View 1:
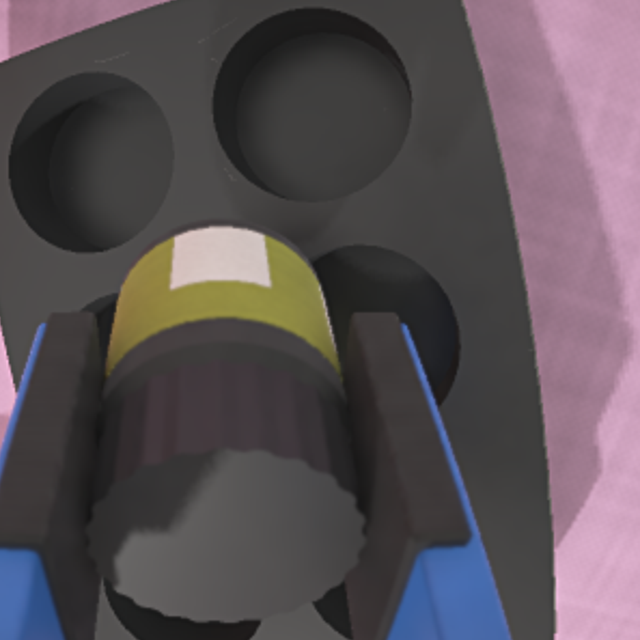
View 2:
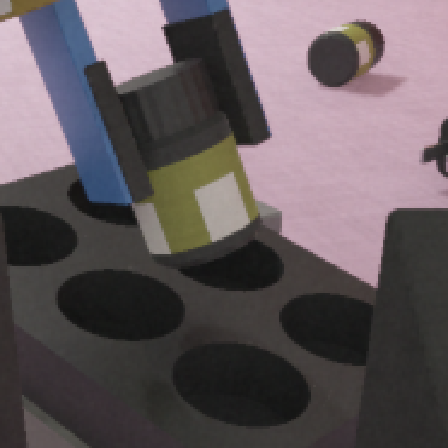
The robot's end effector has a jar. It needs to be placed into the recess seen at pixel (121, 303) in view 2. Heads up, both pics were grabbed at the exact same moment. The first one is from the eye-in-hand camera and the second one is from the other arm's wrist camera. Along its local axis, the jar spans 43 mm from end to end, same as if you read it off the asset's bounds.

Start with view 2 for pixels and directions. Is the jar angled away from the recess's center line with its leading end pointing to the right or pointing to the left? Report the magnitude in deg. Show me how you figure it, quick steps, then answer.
Leading end at (209, 247)
30 mm back along its center line: (168, 131)
If it were straight, that would be at (231, 134)
The difference has a component of 62.3 px to the left
At about 4.29 px/mm, that's 62.3 / 4.29 = 14.5 mm
Its rear end leans asin(14.5 / 30) = 29° that way, so its leading end points to the right
=> Right, 29 degrees
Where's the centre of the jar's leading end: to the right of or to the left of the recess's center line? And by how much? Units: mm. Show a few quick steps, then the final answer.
Leading end at (209, 247), recess at (121, 303)
Gap along the axis ≈ 16.7 mm
Pushed straight in, it lands at (199, 304)
Its miss has a component of 77.1 px to the right
Scale that way ≈ 4.0 px/mm
Offset = 77.1 / 4.0 = 19.3 mm
=> Right, 19.3 mm
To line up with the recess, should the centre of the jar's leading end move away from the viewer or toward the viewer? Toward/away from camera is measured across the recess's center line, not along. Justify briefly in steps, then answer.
Leading end at (209, 247), recess at (121, 303)
Gap along the axis ≈ 16.7 mm
Pushed straight in, it lands at (199, 304)
Its miss has a component of 11.5 px away from the viewer
Scale that way ≈ 2.13 px/mm
Offset = 11.5 / 2.13 = 5.4 mm
=> Toward
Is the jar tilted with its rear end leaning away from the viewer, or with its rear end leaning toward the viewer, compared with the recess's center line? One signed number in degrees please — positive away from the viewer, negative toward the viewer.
13
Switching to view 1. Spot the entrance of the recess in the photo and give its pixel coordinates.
(359, 346)
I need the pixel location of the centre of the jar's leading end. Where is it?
(220, 302)
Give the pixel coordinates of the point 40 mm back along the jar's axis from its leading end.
(225, 524)
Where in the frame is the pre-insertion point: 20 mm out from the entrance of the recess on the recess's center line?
(347, 368)
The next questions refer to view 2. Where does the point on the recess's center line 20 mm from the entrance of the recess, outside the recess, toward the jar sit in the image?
(131, 232)
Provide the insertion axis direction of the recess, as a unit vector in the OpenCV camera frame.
[-0.14, 0.83, 0.54]
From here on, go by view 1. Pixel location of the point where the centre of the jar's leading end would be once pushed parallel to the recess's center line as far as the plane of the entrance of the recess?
(248, 293)
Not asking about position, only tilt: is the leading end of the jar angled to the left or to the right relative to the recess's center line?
Left
